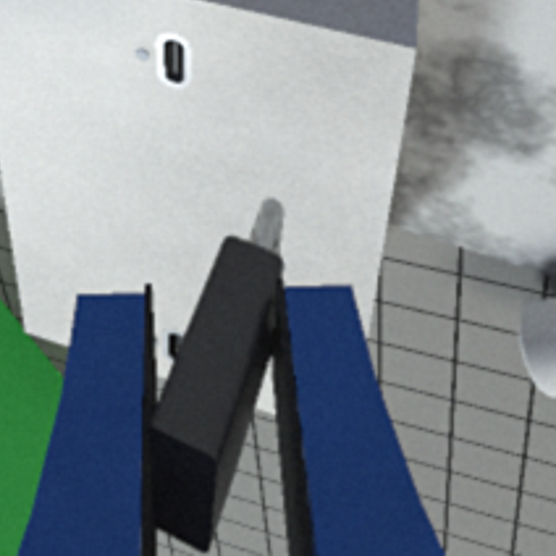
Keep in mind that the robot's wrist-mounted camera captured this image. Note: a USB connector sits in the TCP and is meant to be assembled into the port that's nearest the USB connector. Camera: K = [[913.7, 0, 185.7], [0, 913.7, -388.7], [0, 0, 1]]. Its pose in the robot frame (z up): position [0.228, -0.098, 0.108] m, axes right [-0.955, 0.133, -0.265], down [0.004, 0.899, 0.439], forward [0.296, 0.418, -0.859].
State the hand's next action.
Swing the USB connector's back end 9° right and 13° to the far side, pivoting on its tip. Move the USB connector 15.8 mm left and 6.8 mm to the far side. Then push it straight in.
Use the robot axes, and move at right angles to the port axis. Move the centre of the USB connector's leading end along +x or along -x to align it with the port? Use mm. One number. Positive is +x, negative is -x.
+17.0
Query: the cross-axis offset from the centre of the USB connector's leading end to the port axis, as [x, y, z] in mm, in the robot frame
[17.0, 2.3, 0.0]
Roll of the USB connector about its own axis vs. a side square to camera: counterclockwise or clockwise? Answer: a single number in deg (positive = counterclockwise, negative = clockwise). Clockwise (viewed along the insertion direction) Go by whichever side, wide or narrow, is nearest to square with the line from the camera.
+11
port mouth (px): [173, 61]
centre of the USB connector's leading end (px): [271, 228]
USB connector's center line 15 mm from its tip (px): [224, 360]
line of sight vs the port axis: 55°
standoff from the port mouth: 19.8 mm
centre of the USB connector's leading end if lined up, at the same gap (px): [125, 211]
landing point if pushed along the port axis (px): [300, 67]
